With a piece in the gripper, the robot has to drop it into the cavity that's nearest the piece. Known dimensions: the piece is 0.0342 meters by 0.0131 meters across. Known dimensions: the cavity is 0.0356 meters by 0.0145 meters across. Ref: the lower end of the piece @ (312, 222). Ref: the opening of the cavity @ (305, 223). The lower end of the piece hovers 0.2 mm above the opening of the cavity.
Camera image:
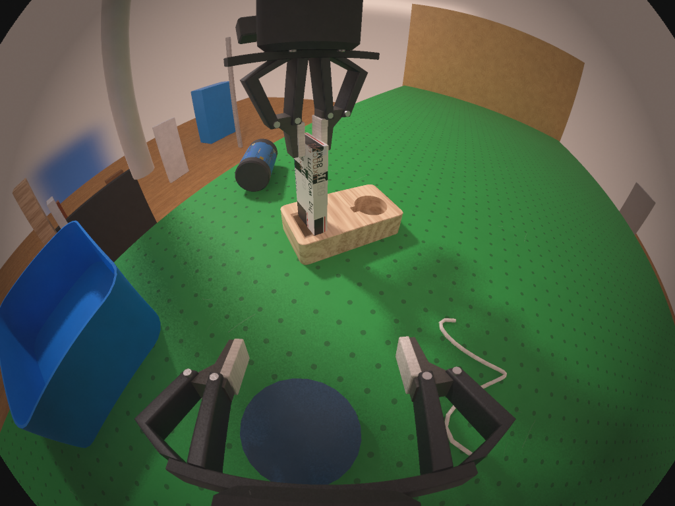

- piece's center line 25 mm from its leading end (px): (311, 201)
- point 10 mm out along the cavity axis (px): (305, 214)
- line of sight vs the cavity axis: 50°
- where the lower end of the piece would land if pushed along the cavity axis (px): (312, 223)
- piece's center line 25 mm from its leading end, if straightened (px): (311, 201)
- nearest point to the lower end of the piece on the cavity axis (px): (305, 222)
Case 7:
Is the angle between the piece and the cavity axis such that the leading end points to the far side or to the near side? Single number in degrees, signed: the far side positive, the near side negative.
0
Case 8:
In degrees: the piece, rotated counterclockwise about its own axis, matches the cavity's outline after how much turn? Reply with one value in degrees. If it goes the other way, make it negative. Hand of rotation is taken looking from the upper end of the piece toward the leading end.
-5
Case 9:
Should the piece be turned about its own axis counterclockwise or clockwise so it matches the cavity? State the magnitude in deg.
5° clockwise
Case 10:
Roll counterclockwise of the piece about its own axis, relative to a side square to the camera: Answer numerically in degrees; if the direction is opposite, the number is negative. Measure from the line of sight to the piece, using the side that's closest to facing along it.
26
